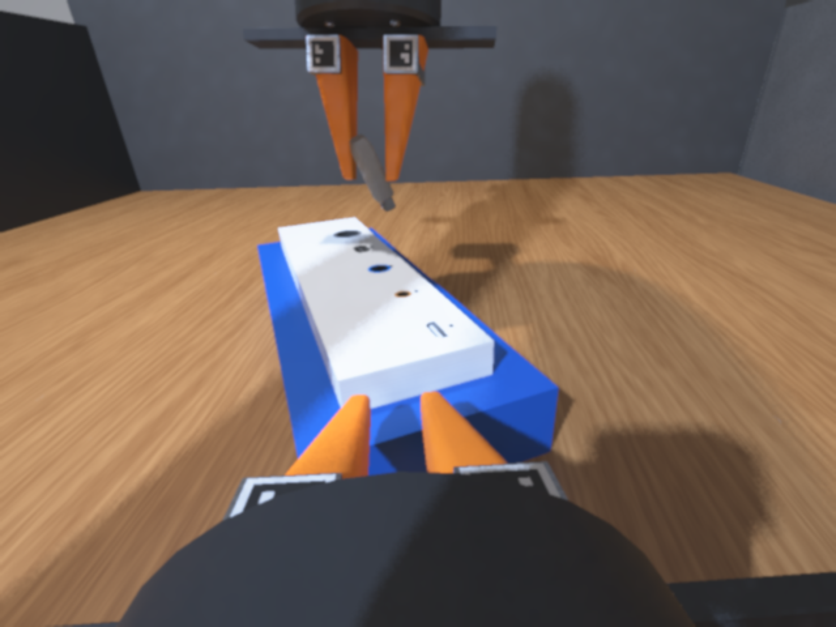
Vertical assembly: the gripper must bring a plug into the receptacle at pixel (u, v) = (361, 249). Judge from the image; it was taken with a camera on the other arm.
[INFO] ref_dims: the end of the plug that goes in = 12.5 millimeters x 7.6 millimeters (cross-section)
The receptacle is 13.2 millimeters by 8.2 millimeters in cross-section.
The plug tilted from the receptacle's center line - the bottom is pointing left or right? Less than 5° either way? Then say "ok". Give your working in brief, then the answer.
Bottom at x=389, y=206
30 mm back along its center line: x=368, y=163
If it were straight, that would be at x=385, y=156
The difference has a component of 17.6 px left
At about 1.7 px/mm, that's 17.6 / 1.7 = 10.4 mm
Its rear end leans asin(10.4 / 30) = 20° that way, so its bottom points right
So: right

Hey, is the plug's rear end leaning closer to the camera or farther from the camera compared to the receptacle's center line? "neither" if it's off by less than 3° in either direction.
closer

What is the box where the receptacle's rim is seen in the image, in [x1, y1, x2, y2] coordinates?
[353, 245, 368, 252]

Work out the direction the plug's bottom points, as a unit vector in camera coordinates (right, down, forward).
[0.36, 0.70, 0.62]

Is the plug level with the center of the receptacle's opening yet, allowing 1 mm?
no

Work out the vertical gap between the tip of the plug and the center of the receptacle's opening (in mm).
24.6

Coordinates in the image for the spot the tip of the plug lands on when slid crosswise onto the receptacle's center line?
x=357, y=210

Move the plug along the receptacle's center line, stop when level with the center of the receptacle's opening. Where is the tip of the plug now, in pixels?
x=391, y=244
